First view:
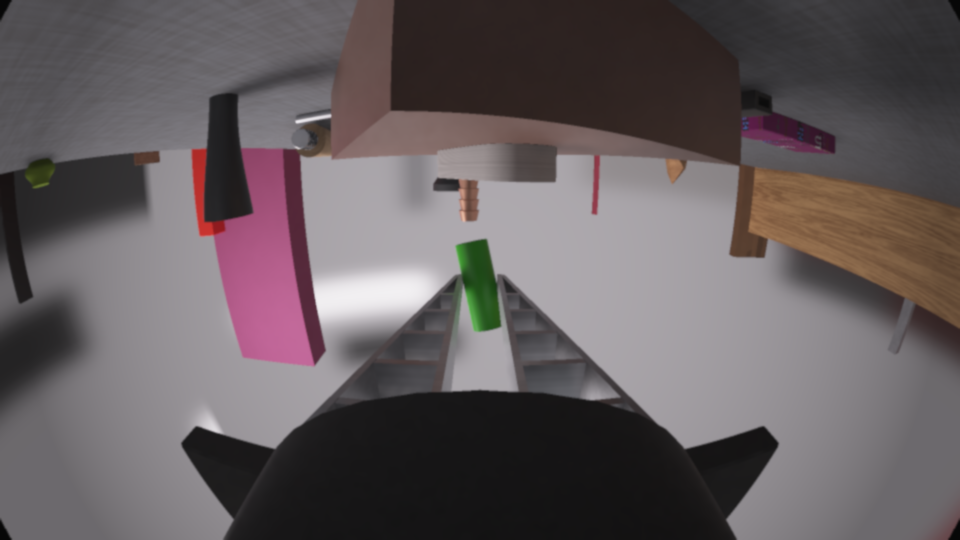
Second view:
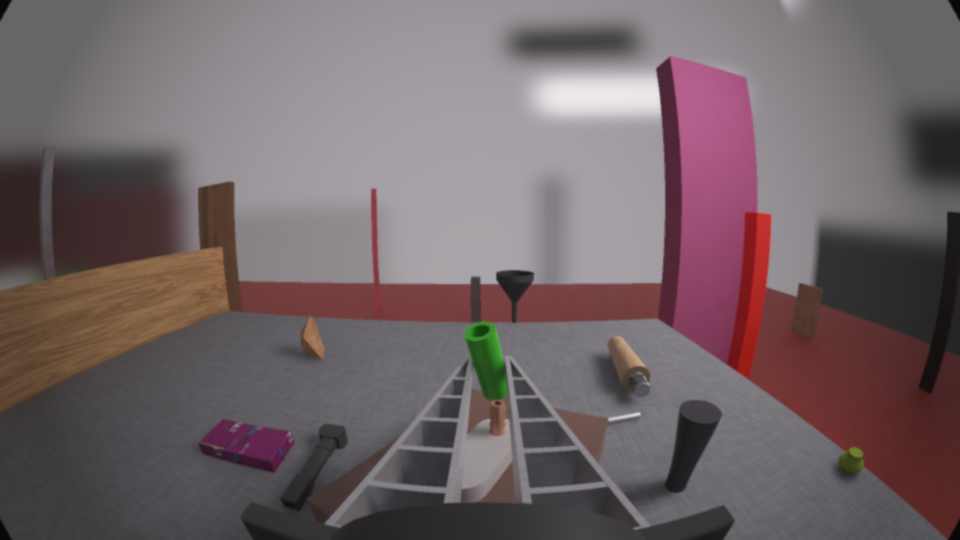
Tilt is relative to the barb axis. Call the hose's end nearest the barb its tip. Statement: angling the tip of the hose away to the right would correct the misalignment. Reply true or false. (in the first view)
true
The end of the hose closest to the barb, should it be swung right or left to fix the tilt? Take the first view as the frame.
It should be swung right.
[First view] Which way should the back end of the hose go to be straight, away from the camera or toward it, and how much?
Away from the camera, 16 degrees.
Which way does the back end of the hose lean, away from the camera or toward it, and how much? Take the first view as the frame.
Toward the camera, 16 degrees.
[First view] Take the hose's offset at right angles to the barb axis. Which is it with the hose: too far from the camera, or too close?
Too close to the camera, 3 mm.
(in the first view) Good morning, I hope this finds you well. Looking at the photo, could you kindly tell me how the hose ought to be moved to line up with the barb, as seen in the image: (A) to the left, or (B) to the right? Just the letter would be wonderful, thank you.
A
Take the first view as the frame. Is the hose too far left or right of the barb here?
right
